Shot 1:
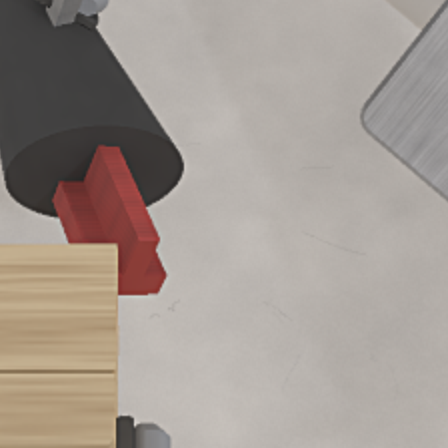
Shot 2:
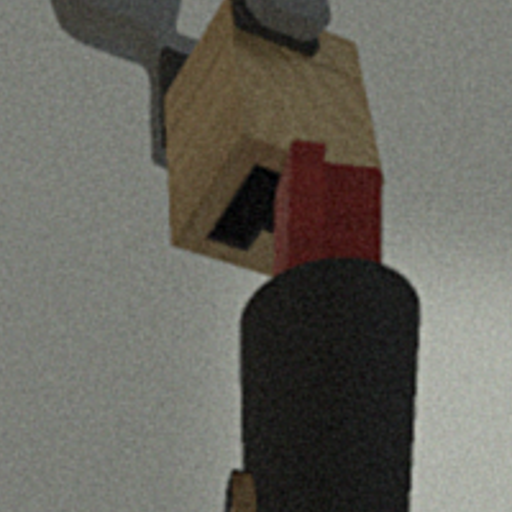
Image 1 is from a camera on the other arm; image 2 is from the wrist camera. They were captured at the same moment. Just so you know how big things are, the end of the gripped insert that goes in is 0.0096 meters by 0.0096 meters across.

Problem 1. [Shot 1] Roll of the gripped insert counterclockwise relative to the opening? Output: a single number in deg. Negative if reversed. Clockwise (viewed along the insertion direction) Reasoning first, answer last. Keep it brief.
Across its tip, its midline runs from (102, 268) to (170, 268)
Matched to the opening, that would run from (100, 277) to (172, 259)
So it's rolled about 20° counterclockwise
=> 20

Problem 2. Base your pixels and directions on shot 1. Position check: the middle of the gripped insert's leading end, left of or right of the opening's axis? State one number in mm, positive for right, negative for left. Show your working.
Tip at (136, 268), opening at (47, 291)
Gap along the axis ≈ 3.6 mm
Pushed straight in, it lands at (136, 291)
Its miss has a component of 89.1 px right
Scale that way ≈ 8.46 px/mm
Offset = 89.1 / 8.46 = 10.5 mm
=> 10.5

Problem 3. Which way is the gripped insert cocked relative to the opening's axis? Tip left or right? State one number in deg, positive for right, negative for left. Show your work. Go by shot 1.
Tip at (136, 268)
50 mm back along its center line: (35, 28)
If it were straight, that would be at (136, 29)
The difference has a component of 101.1 px left
At about 6.53 px/mm, that's 101.1 / 6.53 = 15.5 mm
Its rear end leans asin(15.5 / 50) = 18° that way, so its tip points right
=> 18

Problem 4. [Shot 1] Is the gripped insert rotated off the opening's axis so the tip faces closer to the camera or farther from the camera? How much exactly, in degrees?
1° farther
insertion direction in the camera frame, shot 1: [0.00, 0.62, -0.79]
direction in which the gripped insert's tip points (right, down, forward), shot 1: [0.31, 0.62, -0.72]
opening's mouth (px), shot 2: (277, 217)
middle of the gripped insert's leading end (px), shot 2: (331, 169)
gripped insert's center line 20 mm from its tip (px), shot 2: (328, 352)
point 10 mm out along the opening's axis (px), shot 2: (286, 285)
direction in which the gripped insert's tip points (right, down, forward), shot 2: [-0.02, -0.83, 0.55]
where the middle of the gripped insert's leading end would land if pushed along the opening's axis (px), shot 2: (327, 146)
